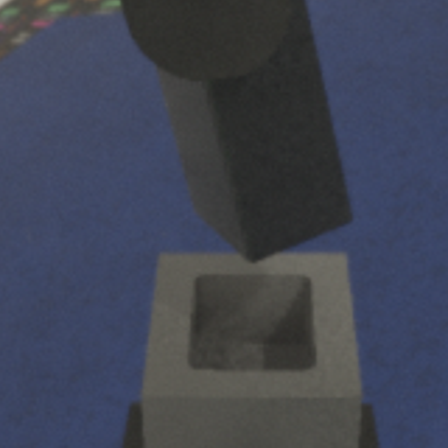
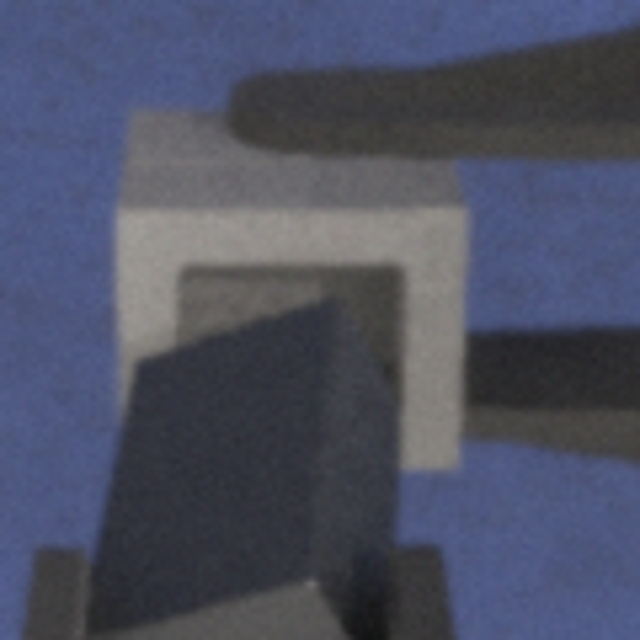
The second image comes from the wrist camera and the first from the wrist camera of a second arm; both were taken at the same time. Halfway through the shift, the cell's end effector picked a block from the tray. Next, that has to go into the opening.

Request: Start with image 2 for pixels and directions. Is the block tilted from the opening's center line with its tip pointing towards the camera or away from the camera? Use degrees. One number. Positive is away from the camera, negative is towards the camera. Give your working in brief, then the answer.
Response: Tip at (269, 388)
20 mm back along its center line: (243, 587)
If it were straight, that would be at (273, 528)
The difference has a component of 62.4 px away from the camera
At about 14.39 px/mm, that's 62.4 / 14.39 = 4.3 mm
Its rear end leans asin(4.3 / 20) = 12° that way, so its tip points towards the camera
Final answer: -12
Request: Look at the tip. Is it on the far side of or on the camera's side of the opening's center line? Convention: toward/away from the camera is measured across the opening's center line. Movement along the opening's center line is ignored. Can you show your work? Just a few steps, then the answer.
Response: Image 2: tip at (269, 388), opening at (291, 343)
Image 1: tip at (271, 216), opening at (252, 319)
Let g be the gap along the axis, d the offset away from image 2's camera, and s the offset to the right in image 2
s ≈ -1.7 mm
In image 2 it looks 3.0 mm out along the axis: 0.4 g + 0.91 d + 0.01 s = 3.0
In image 1 it looks 10.3 mm out along the axis: 0.8 g - 0.03 d - 0.6 s = 10.3
Solving: g = 11.5 mm, d = -1.8 mm
Final answer: Camera's side
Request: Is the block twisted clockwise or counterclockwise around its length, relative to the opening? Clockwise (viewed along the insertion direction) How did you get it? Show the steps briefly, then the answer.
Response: Across its tip, its midline runs from (167, 420) to (374, 355)
Matched to the opening, that would run from (155, 383) to (383, 392)
So it's rolled about 25° counterclockwise
Final answer: Counterclockwise
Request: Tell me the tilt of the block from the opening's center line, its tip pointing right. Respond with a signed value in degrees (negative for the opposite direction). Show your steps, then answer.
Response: Tip at (269, 388)
20 mm back along its center line: (243, 587)
If it were straight, that would be at (273, 528)
The difference has a component of 33.5 px left
At about 16.91 px/mm, that's 33.5 / 16.91 = 2.0 mm
Its rear end leans asin(2.0 / 20) = 6° that way, so its tip points right
Final answer: +6
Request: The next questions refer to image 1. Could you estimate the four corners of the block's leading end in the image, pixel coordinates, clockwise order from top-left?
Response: (192, 211), (288, 173), (356, 221), (250, 265)
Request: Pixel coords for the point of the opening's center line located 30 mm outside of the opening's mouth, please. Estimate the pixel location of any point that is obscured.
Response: (254, 54)
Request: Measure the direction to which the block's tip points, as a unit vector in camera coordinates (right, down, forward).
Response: [0.23, 0.95, 0.20]
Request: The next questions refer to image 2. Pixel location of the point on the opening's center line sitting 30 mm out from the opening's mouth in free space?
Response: (302, 541)
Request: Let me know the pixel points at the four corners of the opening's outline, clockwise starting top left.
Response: (175, 263), (409, 262), (404, 420), (176, 421)
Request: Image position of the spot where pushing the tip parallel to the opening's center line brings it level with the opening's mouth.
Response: (267, 321)
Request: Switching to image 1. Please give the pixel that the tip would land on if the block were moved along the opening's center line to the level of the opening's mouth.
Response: (269, 309)
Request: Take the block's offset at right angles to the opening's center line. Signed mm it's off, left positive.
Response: -1.7 mm
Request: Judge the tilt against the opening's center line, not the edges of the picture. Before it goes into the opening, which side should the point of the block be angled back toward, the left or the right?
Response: It should be angled back toward the left.
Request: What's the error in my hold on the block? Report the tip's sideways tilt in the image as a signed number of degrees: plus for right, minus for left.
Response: 13°
